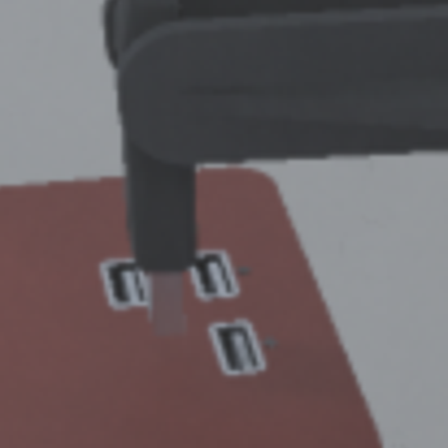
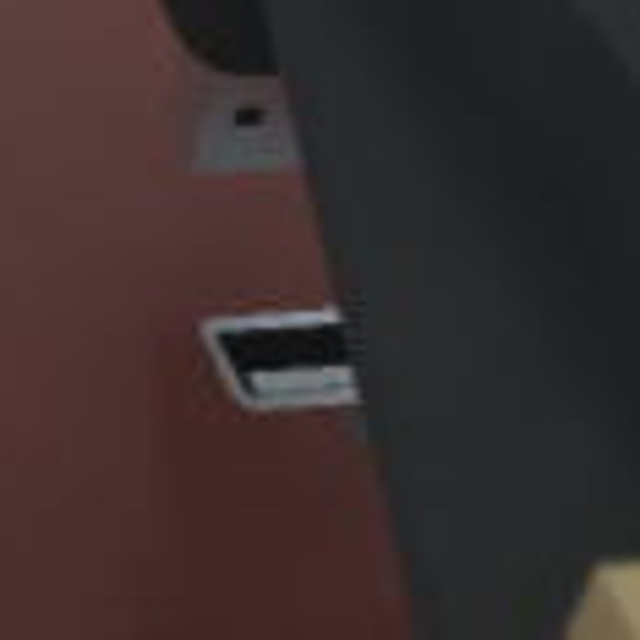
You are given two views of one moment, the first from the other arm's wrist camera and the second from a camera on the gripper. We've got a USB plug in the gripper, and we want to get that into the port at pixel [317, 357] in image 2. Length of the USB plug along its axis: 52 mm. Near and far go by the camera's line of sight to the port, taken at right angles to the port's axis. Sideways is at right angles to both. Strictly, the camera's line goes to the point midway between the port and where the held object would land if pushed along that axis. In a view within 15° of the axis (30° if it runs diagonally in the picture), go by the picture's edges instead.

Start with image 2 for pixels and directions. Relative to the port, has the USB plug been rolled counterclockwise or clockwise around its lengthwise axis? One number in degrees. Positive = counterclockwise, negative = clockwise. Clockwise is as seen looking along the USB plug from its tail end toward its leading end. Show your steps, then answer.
Across its leading end, its midline runs from (173,148) to (340,141)
Matched to the port, that would run from (174,151) to (338,137)
So it's rolled about 3° clockwise
=> -3
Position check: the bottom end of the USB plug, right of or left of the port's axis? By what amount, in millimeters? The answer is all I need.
Left, 7.1 mm
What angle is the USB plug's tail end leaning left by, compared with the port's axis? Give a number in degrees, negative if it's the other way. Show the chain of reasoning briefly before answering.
Leading end at (256,144)
10 mm back along its center line: (283,44)
If it were straight, that would be at (285,43)
The difference has a component of 1.2 px left
At about 16.82 px/mm, that's 1.2 / 16.82 = 0.1 mm
Its tail end leans asin(0.1 / 10) = 1° that way, so its leading end points right
=> 1
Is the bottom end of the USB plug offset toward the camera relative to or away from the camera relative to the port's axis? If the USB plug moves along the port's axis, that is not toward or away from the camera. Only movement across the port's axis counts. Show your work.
Image 2: leading end at (256,144), port at (317,357)
Image 1: leading end at (164,313), port at (237,347)
Let g be the gap along the axis, d the offset away from image 2's camera, and s the offset to the right in image 2
s ≈ -7.1 mm
In image 2 it looks 11.1 mm out along the axis: 0.65 g + 0.76 d + 0.03 s = 11.1
In image 1 it looks -10.6 mm across the axis (right is positive): -0.87 d + 0.49 s = -10.6
Solving: g = 7.8 mm, d = 8.2 mm
=> Away
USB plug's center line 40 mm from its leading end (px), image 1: (154,70)
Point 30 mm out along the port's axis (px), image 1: (232,176)
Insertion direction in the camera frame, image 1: [-0.06, 0.76, 0.65]
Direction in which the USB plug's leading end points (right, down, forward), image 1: [-0.07, 0.75, 0.66]
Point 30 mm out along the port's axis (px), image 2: (420,37)
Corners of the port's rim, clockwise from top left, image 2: (213,332), (384,319), (423,383), (247,397)
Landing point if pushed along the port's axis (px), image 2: (235,220)
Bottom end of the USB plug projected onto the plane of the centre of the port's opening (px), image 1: (167,356)
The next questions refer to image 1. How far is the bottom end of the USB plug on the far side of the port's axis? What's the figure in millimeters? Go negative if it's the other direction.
-1.9
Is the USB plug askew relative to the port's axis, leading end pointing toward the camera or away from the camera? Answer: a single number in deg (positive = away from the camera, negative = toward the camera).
1
